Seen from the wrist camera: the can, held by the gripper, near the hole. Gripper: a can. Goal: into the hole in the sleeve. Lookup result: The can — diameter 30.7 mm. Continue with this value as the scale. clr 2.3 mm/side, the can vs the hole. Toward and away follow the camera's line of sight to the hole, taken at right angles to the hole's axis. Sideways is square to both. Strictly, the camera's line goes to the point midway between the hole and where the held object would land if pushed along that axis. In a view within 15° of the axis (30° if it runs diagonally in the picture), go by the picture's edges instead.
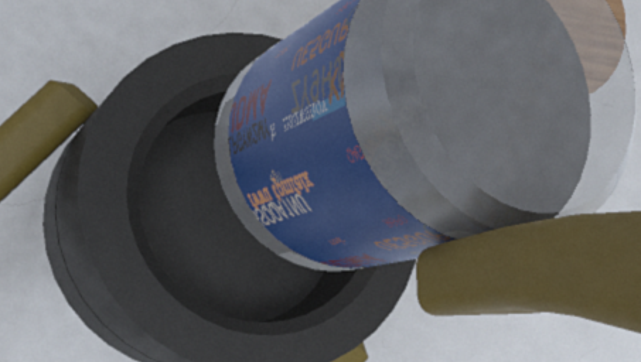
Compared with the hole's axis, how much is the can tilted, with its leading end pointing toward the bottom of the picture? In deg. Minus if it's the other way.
-1
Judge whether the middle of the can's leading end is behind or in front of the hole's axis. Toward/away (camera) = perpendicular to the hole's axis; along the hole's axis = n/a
Behind
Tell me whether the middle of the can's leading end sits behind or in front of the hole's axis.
Behind
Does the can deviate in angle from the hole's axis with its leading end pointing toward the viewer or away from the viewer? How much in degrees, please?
Toward, 2 degrees
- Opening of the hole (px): (268, 203)
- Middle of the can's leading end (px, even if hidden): (323, 159)
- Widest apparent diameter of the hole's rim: 244 px
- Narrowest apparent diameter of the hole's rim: 224 px
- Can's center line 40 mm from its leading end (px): (492, 91)
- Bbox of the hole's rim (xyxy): [143, 86, 376, 321]
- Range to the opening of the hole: 14.4 cm
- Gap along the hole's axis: 17.0 mm
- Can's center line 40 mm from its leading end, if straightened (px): (479, 86)
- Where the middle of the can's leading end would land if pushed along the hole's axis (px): (278, 180)
